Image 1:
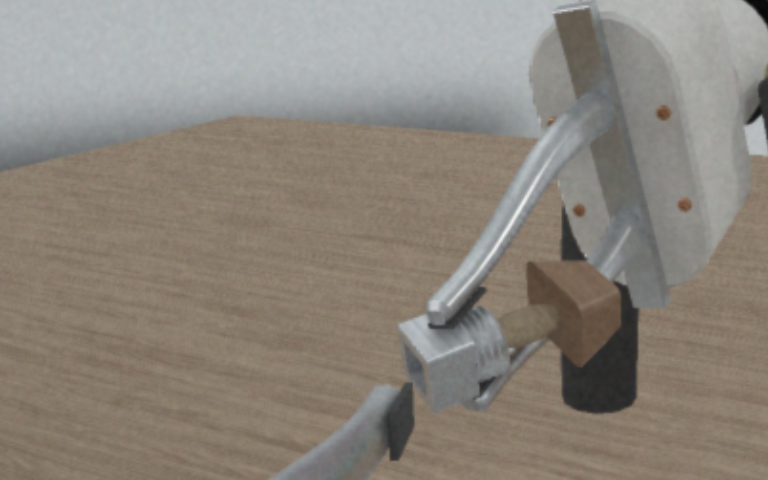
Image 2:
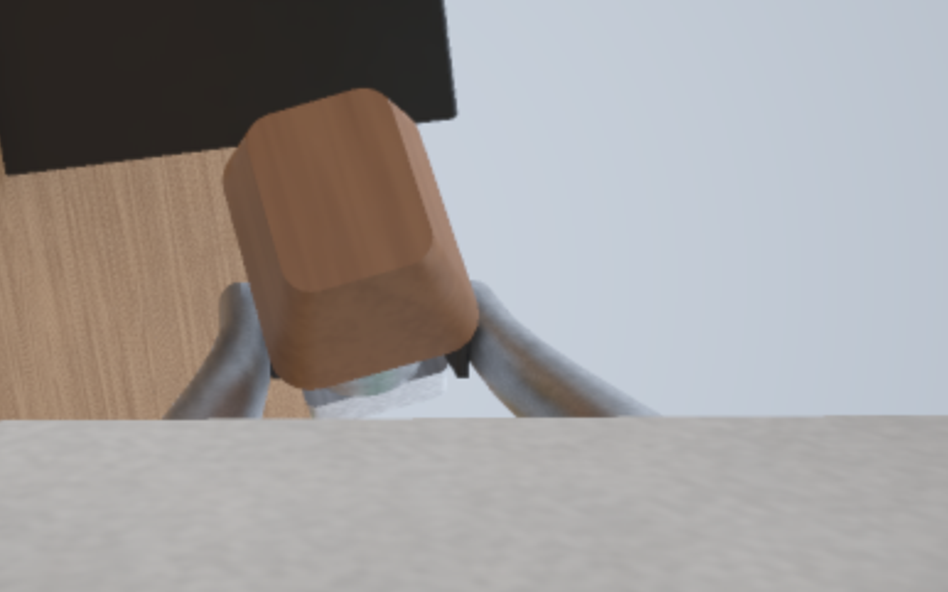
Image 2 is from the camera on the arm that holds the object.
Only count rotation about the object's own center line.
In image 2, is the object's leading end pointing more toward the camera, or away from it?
away
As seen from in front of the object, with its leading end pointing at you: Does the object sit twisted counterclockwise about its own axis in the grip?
no
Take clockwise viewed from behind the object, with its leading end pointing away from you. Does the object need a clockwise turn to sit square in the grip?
yes
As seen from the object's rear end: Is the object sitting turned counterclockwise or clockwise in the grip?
counterclockwise
